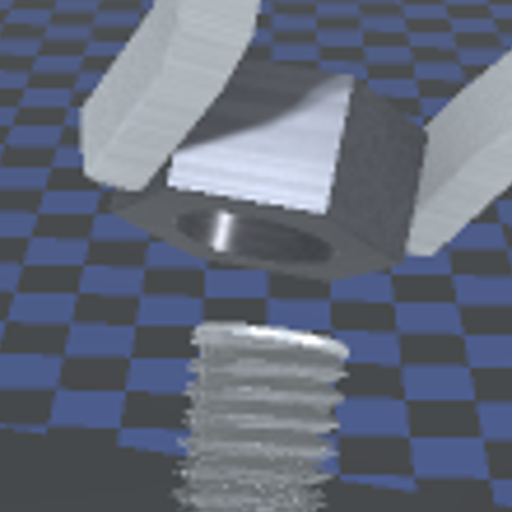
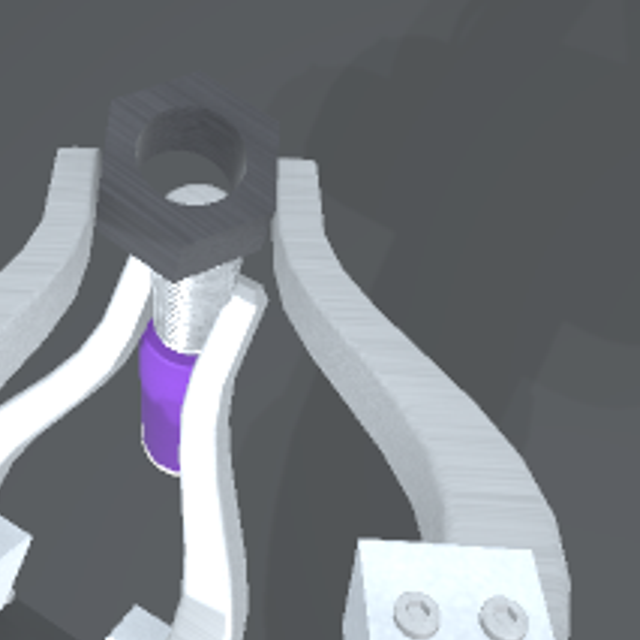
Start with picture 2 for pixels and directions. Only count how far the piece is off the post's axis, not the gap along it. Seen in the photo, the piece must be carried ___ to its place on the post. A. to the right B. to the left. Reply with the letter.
A
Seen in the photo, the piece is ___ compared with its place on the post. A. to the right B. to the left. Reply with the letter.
B
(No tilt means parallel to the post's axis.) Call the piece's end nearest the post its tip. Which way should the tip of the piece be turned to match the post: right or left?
Right
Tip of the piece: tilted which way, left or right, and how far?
5.3° to the left
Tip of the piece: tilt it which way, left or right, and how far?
5.3° to the right
